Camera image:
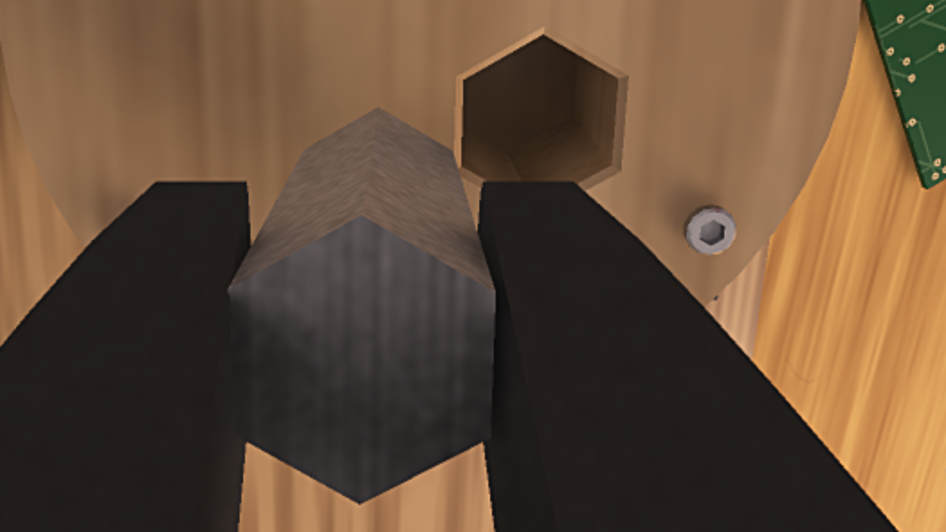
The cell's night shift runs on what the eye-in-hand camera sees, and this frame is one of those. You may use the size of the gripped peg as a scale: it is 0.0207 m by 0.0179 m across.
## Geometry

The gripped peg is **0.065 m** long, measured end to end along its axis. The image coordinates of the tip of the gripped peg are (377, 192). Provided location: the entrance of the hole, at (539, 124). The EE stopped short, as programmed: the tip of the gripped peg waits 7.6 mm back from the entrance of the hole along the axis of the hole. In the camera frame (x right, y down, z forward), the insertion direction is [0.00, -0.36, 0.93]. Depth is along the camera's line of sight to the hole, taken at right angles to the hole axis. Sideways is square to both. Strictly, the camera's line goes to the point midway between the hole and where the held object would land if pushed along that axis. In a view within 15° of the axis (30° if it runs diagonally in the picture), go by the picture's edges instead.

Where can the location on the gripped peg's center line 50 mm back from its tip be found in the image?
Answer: (366, 304)
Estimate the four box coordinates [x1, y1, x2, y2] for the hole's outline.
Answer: [461, 41, 619, 204]
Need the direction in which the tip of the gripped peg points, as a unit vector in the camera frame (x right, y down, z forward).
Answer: [0.05, -0.24, 0.97]
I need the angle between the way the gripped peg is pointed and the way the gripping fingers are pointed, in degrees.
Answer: 21°
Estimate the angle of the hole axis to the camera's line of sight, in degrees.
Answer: 17°
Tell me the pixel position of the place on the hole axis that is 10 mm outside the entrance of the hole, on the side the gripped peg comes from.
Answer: (553, 145)
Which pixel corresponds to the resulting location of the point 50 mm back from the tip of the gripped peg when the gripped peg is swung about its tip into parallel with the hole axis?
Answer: (394, 373)
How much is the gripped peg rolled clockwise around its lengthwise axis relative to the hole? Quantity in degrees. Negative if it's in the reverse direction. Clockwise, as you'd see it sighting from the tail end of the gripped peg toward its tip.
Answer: 0
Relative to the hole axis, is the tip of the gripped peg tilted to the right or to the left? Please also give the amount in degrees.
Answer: 0°
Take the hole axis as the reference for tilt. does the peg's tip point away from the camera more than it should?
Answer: yes
